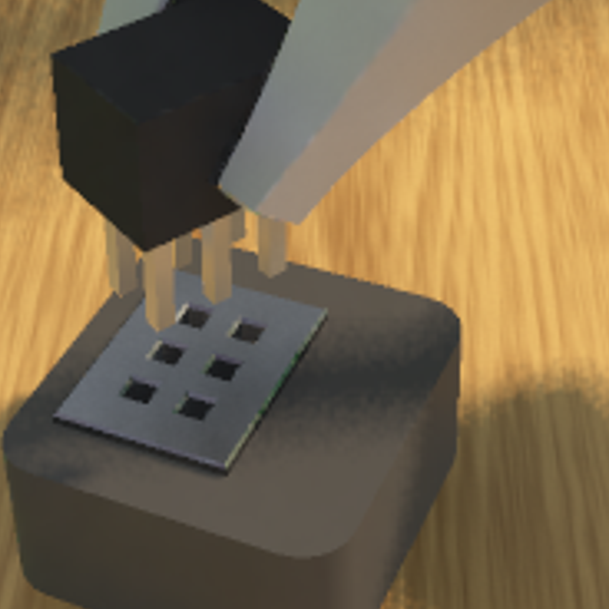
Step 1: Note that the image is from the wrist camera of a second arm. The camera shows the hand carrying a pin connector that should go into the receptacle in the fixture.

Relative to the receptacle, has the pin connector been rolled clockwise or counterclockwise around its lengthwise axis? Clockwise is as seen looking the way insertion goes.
clockwise
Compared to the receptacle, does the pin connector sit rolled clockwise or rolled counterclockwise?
clockwise
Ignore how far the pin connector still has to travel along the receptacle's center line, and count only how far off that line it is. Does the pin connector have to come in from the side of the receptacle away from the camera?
No
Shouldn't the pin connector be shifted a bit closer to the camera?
No
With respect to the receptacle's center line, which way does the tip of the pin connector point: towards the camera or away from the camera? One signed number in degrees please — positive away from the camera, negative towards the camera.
1
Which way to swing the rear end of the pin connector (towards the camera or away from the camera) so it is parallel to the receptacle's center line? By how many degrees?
away, 1°
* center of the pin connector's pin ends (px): (197, 278)
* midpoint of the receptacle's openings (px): (194, 359)
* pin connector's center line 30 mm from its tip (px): (190, 66)
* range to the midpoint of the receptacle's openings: 23.6 cm
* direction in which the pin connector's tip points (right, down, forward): [0.02, 0.81, 0.59]
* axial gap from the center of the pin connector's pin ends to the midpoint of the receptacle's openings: 23.3 mm
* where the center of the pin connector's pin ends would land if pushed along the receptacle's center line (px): (207, 420)
